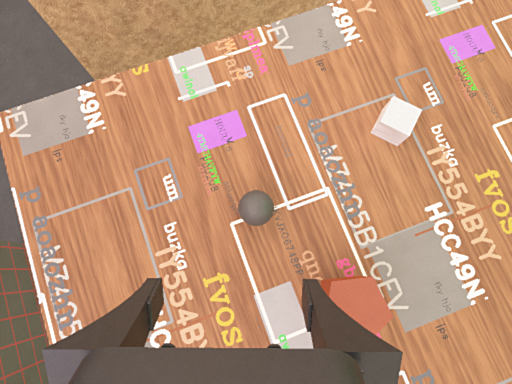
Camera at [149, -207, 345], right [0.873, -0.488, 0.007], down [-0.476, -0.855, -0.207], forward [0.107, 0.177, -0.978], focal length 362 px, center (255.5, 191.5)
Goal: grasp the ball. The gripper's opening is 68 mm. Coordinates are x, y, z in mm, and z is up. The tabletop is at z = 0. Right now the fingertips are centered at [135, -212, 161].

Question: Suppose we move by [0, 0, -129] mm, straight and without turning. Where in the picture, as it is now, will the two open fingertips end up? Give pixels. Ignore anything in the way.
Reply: [200, 281] and [281, 281]

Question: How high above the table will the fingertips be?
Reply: 32 mm

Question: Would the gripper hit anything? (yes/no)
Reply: no
